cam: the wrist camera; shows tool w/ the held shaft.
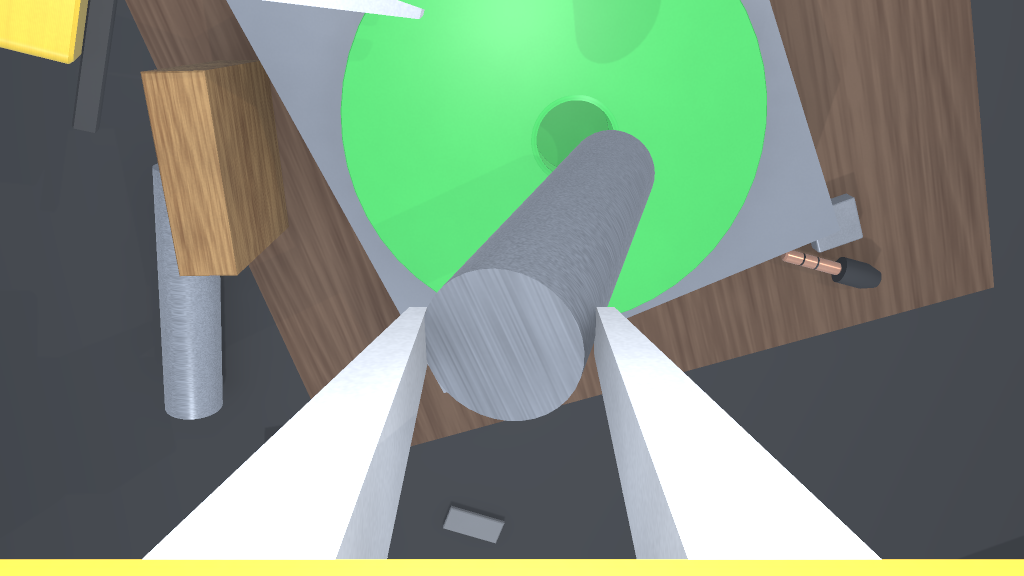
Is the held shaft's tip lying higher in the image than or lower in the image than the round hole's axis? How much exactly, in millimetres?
4.9 mm lower

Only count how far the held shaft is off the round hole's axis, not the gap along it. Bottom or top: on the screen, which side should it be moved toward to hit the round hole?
top
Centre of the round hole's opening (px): (575, 140)
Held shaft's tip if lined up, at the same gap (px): (584, 158)
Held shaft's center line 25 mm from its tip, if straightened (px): (621, 191)
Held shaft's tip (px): (610, 173)
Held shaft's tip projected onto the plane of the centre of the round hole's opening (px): (598, 153)
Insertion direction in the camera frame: [0.00, -0.35, 0.94]

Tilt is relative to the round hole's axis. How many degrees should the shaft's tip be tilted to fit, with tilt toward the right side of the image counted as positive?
-15.4°

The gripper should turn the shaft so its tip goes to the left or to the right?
So the tip goes to the left.
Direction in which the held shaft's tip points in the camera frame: [0.27, -0.37, 0.89]
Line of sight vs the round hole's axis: 10.3°

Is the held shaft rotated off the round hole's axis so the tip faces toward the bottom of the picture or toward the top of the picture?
Up

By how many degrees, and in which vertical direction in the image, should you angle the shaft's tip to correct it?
1.8° down
